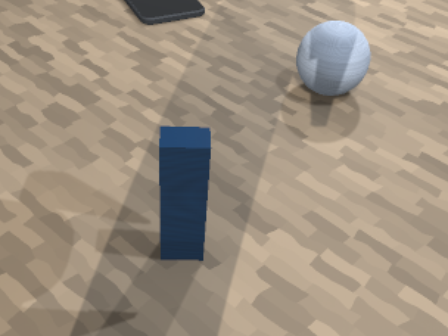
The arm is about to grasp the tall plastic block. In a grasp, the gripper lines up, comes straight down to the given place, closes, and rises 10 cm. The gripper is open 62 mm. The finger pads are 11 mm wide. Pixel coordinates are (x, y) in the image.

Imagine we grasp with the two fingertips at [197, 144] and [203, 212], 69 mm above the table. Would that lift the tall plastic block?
Yes
